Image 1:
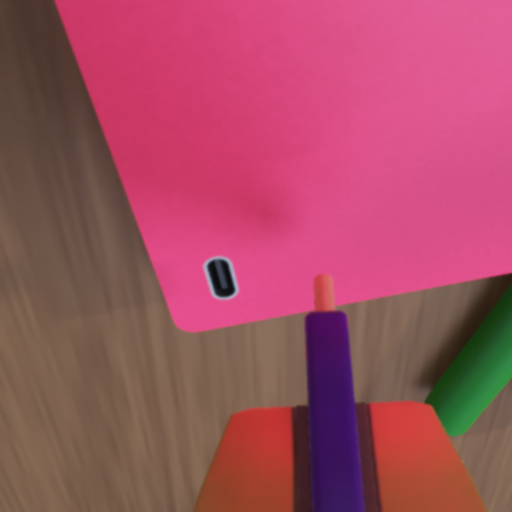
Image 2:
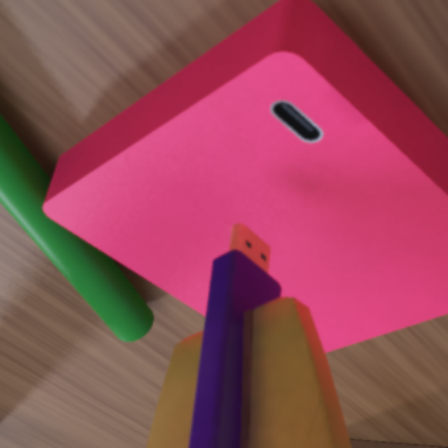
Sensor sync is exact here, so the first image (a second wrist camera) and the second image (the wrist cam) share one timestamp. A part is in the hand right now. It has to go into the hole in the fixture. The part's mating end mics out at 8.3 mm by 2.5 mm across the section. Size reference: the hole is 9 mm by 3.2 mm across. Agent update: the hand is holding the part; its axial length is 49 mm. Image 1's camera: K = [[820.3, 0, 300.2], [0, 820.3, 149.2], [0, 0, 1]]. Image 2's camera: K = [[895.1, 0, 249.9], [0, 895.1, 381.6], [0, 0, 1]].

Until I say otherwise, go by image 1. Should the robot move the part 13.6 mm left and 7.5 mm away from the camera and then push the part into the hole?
No. Tilt the part's tail end 6° right, pivoting on its tip. Roll it 5° counterclockwise, as seen from its tail end. Then make that move, and slide it straight in.
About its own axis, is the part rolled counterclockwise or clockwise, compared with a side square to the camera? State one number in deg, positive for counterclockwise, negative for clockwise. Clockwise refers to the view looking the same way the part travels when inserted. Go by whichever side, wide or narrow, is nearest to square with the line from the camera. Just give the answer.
-1
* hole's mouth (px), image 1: (221, 278)
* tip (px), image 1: (323, 292)
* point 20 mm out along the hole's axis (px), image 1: (232, 399)
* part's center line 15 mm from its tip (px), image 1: (329, 395)
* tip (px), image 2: (251, 237)
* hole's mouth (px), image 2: (296, 121)
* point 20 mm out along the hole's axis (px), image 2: (277, 230)
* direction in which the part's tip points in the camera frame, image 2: [0.08, -0.85, 0.52]
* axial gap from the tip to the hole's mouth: 11.2 mm
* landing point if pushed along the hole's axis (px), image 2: (262, 181)
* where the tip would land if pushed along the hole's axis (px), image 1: (310, 229)
